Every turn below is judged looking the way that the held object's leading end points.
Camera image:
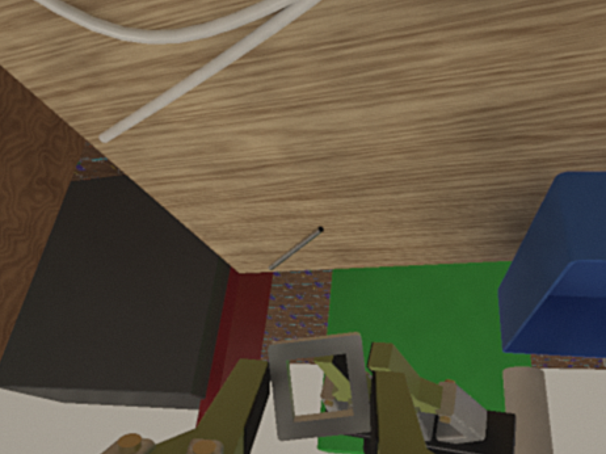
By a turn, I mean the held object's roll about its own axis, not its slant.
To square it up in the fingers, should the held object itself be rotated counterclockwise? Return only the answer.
No
